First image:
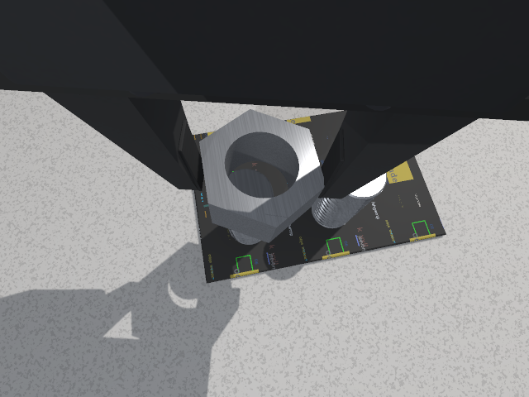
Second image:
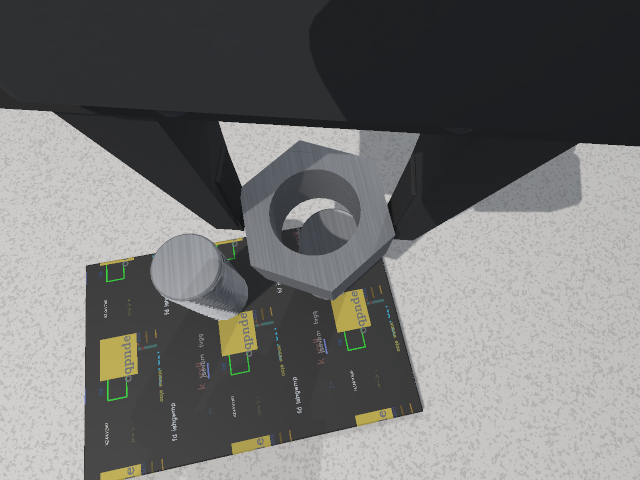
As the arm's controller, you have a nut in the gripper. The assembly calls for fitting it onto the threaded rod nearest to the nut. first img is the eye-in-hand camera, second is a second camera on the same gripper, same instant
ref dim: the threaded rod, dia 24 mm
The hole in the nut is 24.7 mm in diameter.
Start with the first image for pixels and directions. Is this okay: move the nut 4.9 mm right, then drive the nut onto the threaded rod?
Not yet. That move goes the wrong way. Tilt the nut's rear end 5 degrees left and 3 degrees to the near side, pivoting on its lower end. Move the nut 4.9 mm left. Then push it straight on.
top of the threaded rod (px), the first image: [245, 193]
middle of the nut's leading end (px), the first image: [257, 188]
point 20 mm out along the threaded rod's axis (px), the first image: [243, 173]
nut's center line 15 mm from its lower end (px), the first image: [260, 171]
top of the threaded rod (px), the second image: [333, 238]
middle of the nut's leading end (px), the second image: [319, 233]
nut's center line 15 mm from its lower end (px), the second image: [315, 217]
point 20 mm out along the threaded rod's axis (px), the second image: [337, 215]
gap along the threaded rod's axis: 5.3 mm
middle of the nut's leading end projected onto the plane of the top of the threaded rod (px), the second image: [318, 238]
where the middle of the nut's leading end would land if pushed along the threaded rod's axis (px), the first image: [257, 193]

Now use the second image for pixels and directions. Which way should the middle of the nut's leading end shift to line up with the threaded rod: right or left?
right

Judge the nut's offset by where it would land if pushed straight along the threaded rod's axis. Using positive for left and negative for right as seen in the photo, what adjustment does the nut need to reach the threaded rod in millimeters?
-4.8 mm
